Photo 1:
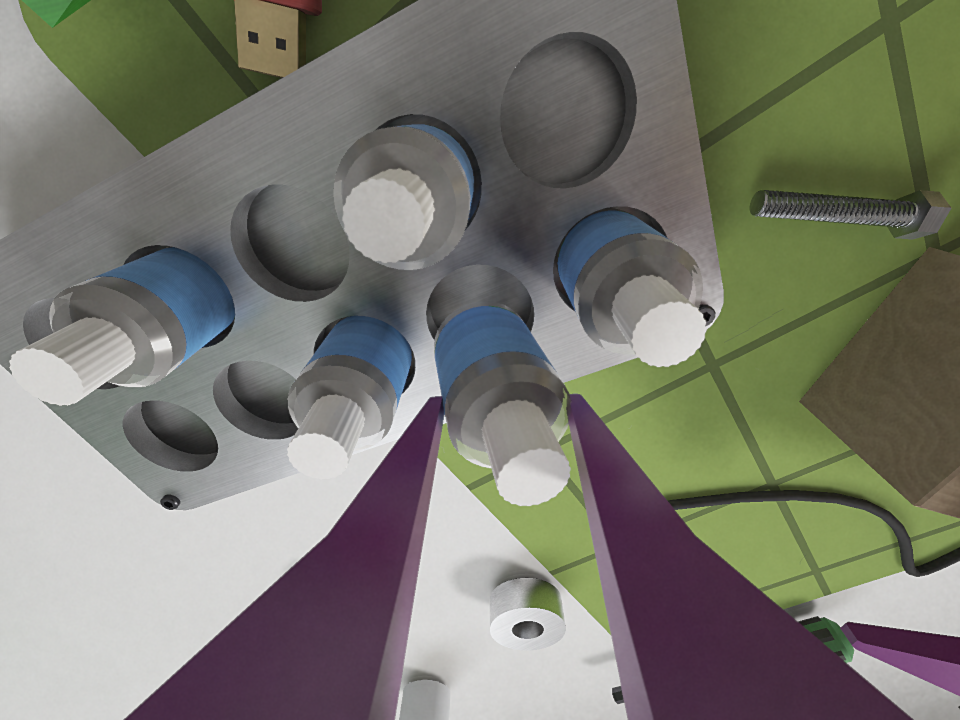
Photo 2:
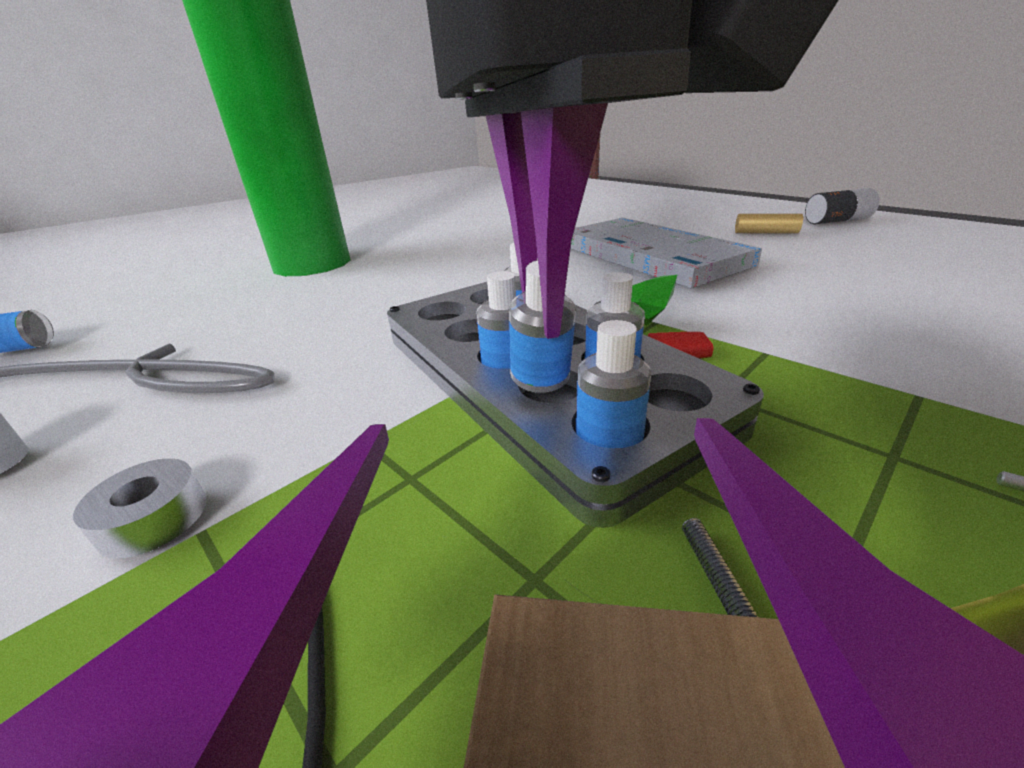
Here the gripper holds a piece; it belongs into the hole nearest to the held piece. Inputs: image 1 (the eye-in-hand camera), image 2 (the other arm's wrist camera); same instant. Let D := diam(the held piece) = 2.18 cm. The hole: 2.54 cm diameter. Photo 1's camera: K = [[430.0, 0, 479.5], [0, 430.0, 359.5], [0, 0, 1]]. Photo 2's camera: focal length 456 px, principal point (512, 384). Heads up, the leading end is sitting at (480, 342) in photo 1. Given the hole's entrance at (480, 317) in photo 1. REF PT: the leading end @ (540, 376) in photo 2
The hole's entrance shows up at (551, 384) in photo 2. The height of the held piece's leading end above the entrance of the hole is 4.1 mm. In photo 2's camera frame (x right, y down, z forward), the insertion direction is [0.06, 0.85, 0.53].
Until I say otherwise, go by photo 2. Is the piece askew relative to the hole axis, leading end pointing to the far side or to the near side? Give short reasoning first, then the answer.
Leading end at (540, 376)
20 mm back along its center line: (541, 332)
If it were straight, that would be at (538, 327)
The difference has a component of 4.5 px to the near side
At about 1.24 px/mm, that's 4.5 / 1.24 = 3.6 mm
Its tail end leans asin(3.6 / 20) = 10° that way, so its leading end points to the far side
Answer: far side
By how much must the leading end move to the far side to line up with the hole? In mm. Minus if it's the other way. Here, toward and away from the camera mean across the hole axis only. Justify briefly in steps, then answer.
Photo 2: leading end at (540, 376), hole at (551, 384)
Photo 1: leading end at (480, 342), hole at (480, 317)
Let g be the gap along the axis, d the offset away from photo 2's camera, and s the offset to the right in photo 2
s ≈ -4.3 mm
In photo 2 it looks 2.9 mm out along the axis: 0.85 g + 0.53 d + 0.01 s = 2.9
In photo 1 it looks 0.2 mm across the axis (right is positive): -0.98 d + 0.2 s = 0.2
Solving: g = 4.1 mm, d = -1.1 mm
Answer: 1.1
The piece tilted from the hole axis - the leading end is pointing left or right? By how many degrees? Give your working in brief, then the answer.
Leading end at (540, 376)
20 mm back along its center line: (541, 332)
If it were straight, that would be at (538, 327)
The difference has a component of 3.0 px right
At about 2.9 px/mm, that's 3.0 / 2.9 = 1.0 mm
Its tail end leans asin(1.0 / 20) = 3° that way, so its leading end points left
Answer: 3° left
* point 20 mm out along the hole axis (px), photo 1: (478, 359)
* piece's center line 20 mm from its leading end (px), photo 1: (498, 388)
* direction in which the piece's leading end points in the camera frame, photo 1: [-0.17, -0.48, 0.86]
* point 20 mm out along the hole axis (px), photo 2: (551, 336)
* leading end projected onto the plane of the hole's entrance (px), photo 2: (540, 385)
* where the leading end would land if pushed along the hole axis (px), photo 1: (480, 334)
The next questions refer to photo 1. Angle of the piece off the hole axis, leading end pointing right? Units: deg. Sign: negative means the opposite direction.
-11
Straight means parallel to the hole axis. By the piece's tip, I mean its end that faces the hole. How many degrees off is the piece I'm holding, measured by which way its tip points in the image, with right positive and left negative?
-11°
